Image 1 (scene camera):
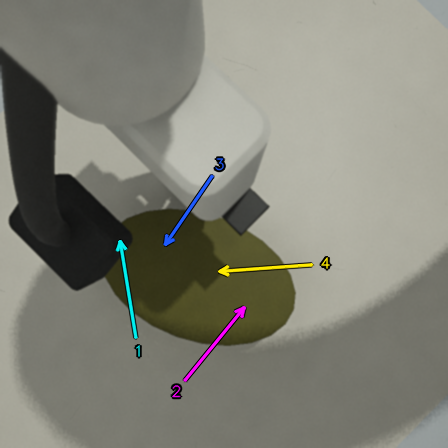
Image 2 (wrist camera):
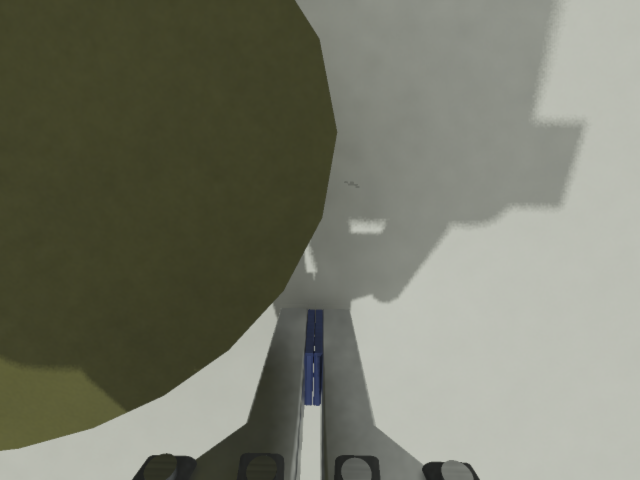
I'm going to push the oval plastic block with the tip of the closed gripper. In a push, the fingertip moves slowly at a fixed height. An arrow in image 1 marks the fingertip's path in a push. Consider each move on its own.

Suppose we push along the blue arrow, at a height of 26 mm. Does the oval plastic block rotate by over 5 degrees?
Yes.

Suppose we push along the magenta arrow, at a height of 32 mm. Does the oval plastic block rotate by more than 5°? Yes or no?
Yes

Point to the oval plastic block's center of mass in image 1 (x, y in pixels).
(199, 275)
